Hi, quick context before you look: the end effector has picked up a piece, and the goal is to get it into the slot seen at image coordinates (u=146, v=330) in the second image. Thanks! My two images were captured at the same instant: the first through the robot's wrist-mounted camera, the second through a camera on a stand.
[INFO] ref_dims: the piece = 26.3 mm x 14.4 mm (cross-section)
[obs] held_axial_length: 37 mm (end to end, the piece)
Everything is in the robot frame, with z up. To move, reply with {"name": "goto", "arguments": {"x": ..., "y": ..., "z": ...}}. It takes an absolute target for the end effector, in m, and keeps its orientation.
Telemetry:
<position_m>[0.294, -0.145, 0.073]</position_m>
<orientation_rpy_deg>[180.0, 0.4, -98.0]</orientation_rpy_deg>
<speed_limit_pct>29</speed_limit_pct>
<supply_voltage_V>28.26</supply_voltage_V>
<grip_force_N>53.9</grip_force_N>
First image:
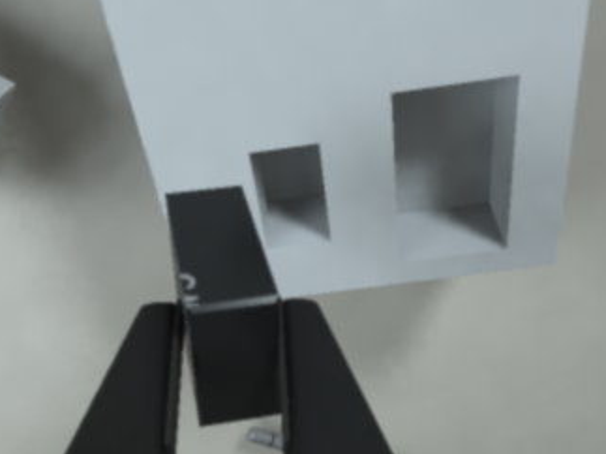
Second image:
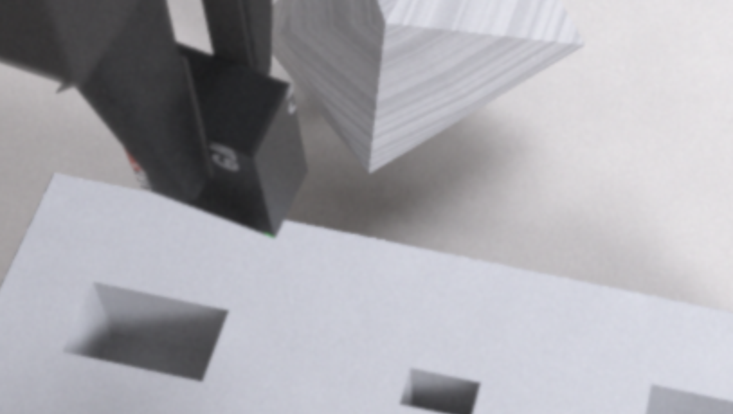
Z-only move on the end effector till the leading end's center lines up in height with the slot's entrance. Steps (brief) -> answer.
Now at [0.294, -0.145, 0.073]
Move by [0.000, 0.000, -0.034]
x: 0.294 + 0.000 = 0.294
y: -0.145 + 0.000 = -0.145
z: 0.073 - 0.034 = 0.039
So: {"name": "goto", "arguments": {"x": 0.294, "y": -0.145, "z": 0.039}}
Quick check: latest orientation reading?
[180.0, 0.4, -98.0]
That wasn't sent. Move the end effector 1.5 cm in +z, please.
{"name": "goto", "arguments": {"x": 0.294, "y": -0.145, "z": 0.088}}
